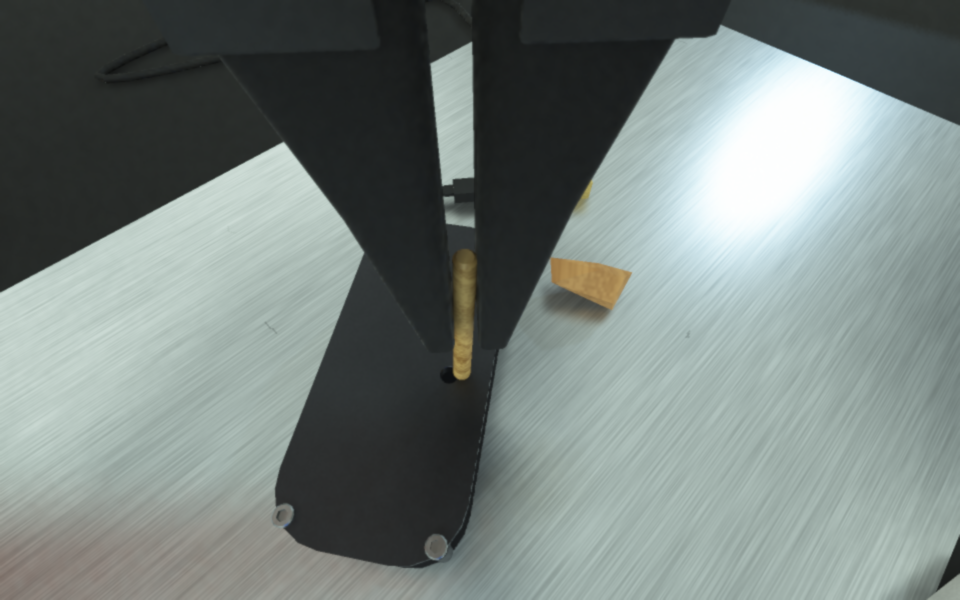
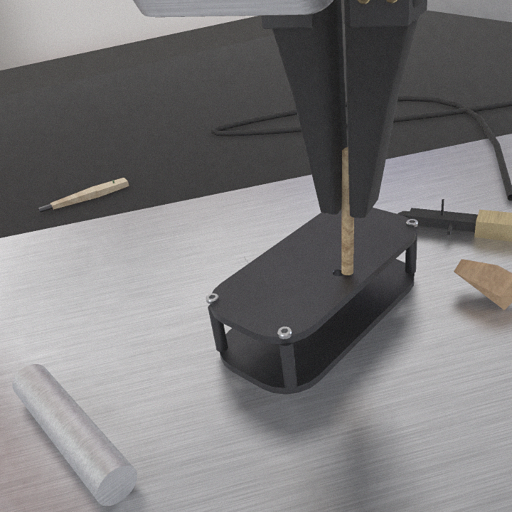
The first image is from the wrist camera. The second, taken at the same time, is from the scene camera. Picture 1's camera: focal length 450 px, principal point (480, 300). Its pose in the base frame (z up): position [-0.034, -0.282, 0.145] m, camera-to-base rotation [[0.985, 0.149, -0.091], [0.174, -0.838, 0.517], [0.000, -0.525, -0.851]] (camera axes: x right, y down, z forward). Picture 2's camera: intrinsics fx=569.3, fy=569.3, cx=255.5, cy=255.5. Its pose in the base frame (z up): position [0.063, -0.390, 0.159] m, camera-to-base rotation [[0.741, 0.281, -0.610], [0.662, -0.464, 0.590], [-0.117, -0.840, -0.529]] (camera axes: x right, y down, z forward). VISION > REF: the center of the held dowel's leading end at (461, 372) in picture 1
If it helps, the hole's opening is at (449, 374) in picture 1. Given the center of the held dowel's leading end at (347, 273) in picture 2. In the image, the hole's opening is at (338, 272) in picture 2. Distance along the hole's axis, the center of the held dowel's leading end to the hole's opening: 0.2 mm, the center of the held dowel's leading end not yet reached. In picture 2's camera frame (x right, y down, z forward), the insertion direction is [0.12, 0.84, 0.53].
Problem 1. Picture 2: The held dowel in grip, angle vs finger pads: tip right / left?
Left
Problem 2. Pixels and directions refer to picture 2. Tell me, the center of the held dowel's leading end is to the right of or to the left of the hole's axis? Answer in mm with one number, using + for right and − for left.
3.3
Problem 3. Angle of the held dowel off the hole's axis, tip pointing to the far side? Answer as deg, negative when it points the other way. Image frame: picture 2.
1
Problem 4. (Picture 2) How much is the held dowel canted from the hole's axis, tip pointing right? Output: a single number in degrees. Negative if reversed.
-2
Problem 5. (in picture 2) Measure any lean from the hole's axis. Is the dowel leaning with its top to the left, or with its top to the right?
Top to the right
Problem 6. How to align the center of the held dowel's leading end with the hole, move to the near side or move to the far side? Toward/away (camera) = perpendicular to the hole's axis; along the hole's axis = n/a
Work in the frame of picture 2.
Far side
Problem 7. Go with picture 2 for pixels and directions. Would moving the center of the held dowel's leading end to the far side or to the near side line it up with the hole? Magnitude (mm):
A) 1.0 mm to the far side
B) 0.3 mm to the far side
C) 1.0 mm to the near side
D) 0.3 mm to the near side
A
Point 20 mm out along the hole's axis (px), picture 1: (444, 342)
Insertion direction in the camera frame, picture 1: [0.00, 0.53, 0.85]
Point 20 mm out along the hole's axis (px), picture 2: (336, 229)
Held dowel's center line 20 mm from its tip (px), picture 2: (347, 230)
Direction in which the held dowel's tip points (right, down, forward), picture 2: [0.08, 0.83, 0.55]
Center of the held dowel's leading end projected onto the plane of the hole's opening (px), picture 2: (347, 273)
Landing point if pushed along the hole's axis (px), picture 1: (461, 373)
